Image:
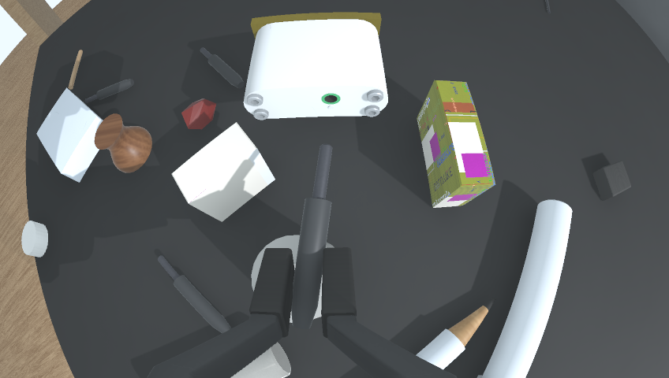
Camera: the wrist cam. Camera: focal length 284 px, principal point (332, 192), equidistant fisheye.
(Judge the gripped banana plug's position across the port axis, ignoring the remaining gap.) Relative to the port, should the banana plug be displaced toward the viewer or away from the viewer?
Away from the viewer
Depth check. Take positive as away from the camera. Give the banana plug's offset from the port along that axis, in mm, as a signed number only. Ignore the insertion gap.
-4.0
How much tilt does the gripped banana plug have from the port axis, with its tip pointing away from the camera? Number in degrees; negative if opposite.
-5
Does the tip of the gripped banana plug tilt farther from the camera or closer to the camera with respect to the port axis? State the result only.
Closer
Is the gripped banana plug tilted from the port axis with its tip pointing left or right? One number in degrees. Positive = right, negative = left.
8
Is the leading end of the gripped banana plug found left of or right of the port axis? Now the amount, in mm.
Left, 1.7 mm
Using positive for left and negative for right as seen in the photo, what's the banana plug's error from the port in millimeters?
+1.7 mm
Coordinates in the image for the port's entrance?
(330, 98)
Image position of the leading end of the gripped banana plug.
(326, 145)
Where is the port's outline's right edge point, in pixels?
(337, 98)
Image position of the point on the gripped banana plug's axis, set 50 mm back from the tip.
(303, 306)
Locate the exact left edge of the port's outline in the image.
(324, 99)
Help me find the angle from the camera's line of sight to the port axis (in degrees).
54 deg
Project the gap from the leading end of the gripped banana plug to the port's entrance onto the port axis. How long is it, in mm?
21.0 mm
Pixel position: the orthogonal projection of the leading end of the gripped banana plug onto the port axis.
(331, 150)
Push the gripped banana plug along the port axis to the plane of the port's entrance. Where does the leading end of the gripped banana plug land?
(326, 92)
